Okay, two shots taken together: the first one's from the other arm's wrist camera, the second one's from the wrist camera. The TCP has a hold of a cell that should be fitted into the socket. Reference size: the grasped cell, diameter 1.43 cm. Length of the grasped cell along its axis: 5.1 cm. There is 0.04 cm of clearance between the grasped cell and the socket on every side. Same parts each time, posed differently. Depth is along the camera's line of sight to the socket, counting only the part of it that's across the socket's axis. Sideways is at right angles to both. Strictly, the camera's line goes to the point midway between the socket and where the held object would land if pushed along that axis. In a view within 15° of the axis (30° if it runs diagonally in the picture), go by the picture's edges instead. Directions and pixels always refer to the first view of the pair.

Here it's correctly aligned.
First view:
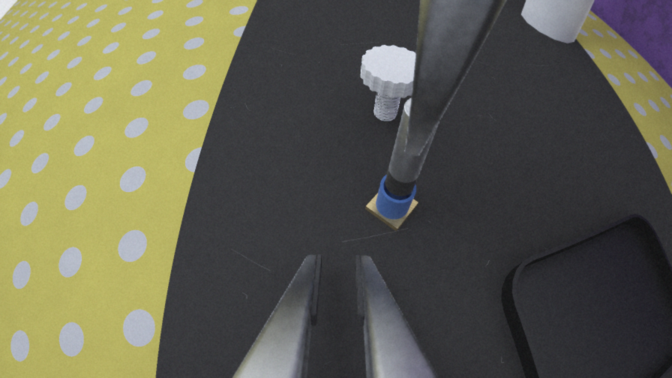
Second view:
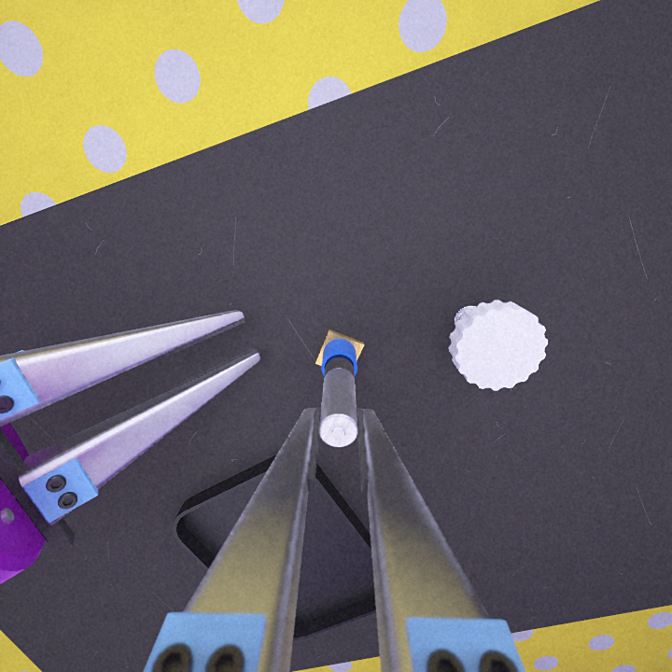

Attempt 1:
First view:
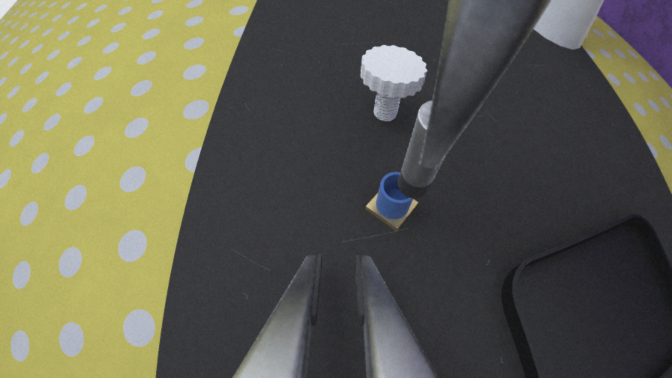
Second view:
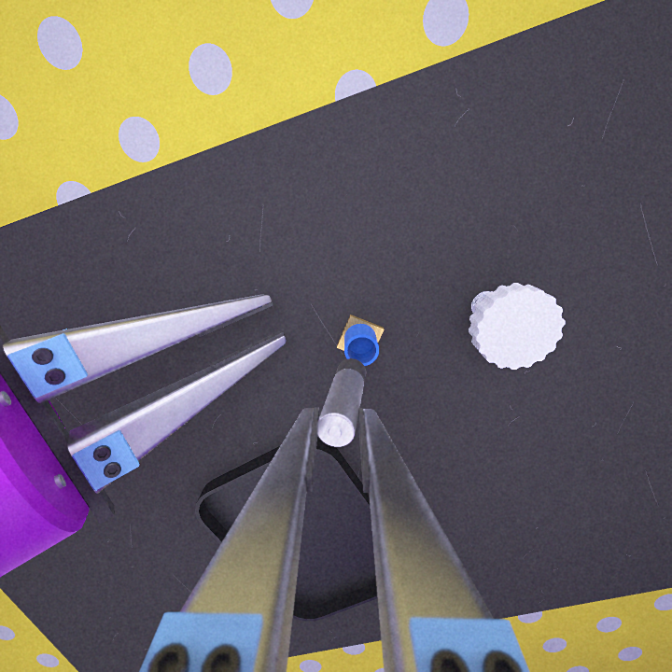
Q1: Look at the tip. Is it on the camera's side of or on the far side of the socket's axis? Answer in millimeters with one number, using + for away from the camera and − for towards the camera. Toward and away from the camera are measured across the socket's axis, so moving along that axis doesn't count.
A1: -4.9
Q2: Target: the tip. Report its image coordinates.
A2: (413, 184)

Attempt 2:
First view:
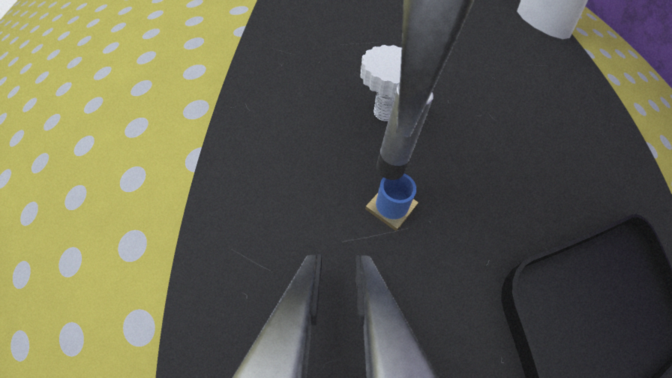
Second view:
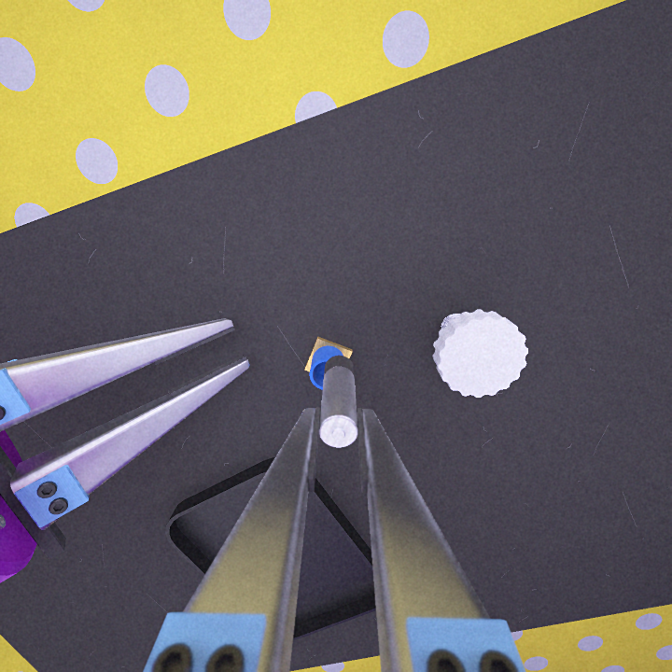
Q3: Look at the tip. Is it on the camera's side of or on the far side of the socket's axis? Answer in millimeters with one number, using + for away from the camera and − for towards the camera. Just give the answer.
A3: 6.0
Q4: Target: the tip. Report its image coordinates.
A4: (390, 168)

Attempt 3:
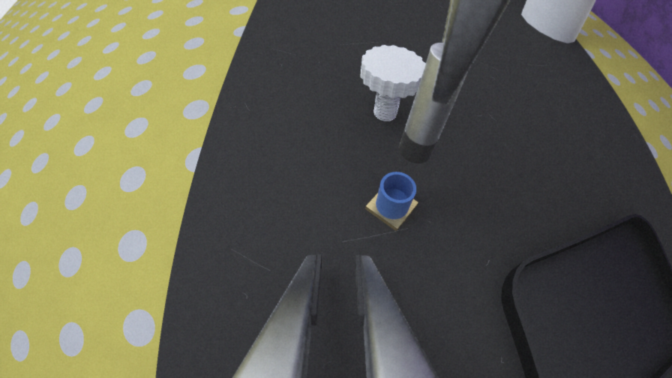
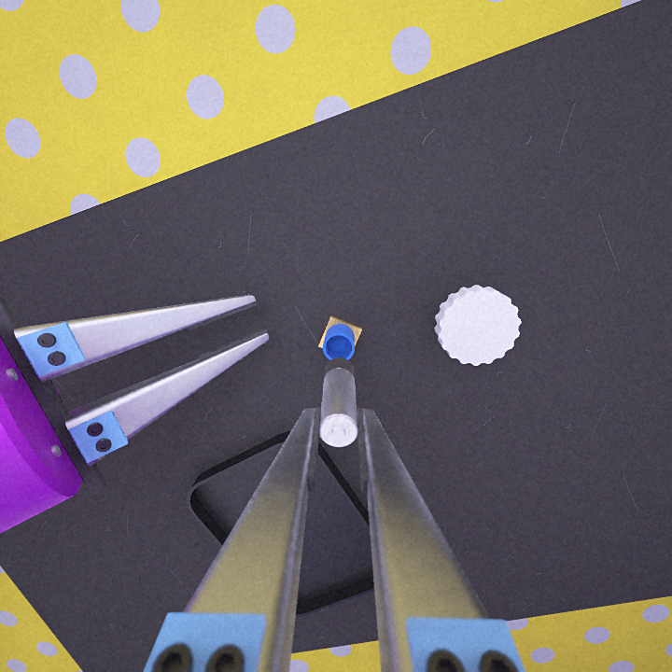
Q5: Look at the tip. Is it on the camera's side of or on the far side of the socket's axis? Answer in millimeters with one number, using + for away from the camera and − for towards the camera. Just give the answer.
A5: 1.8
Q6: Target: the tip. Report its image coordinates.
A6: (414, 151)

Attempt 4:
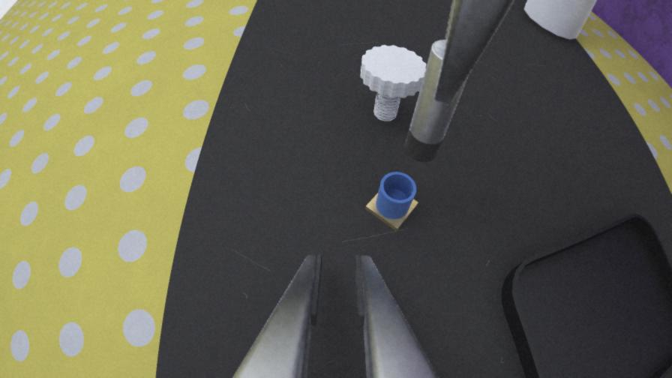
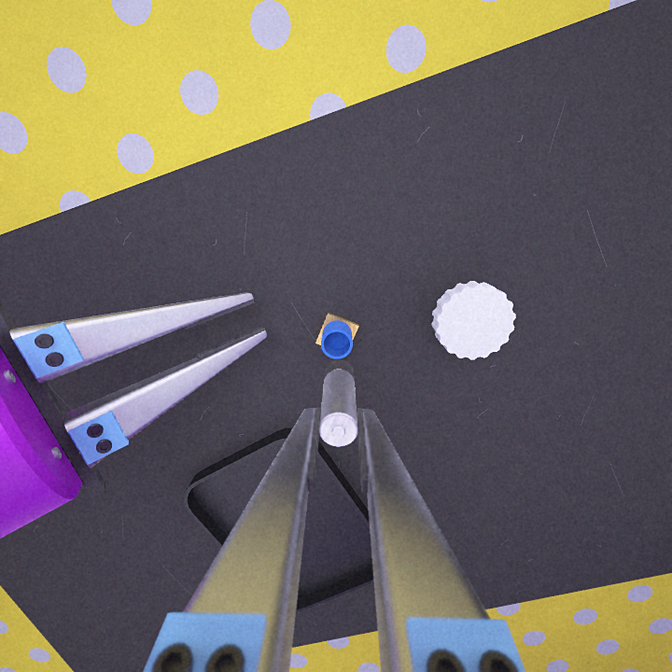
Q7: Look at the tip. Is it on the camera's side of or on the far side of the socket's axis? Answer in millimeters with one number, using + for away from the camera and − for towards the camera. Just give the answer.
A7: 1.9
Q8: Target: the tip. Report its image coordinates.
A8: (420, 149)

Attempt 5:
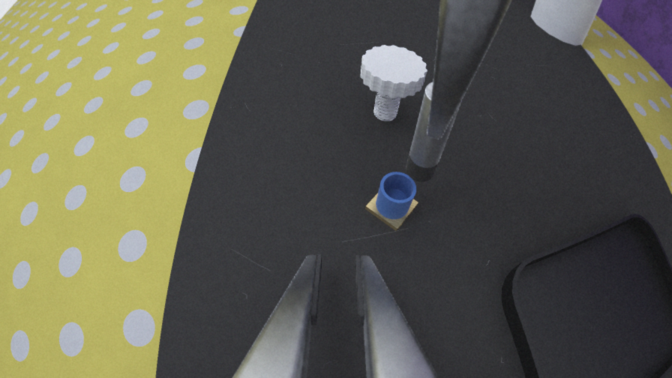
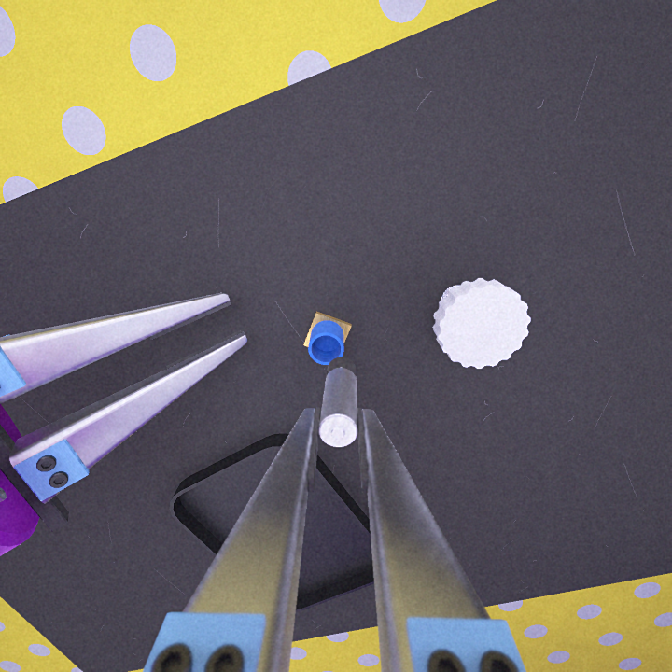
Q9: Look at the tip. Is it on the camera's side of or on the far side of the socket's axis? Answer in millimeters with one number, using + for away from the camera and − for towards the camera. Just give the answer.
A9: 8.5
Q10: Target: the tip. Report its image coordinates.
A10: (419, 170)
